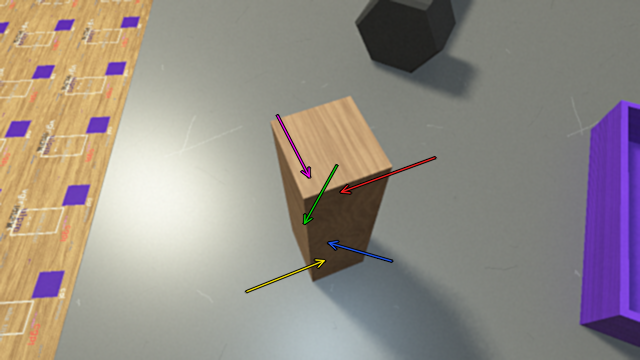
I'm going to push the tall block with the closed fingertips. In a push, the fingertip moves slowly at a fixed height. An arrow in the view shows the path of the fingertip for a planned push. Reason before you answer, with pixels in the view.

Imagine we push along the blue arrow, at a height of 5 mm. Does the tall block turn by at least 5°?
Center of mass: [327, 207]
Path: [391, 261] to [329, 243]
The line of the push goes through the center of mass.
The fingertip meets that side 39° from head-on, so it slides along it, and the force ends up left of the center of mass.
That turns it clockwise.
Answer: Yes
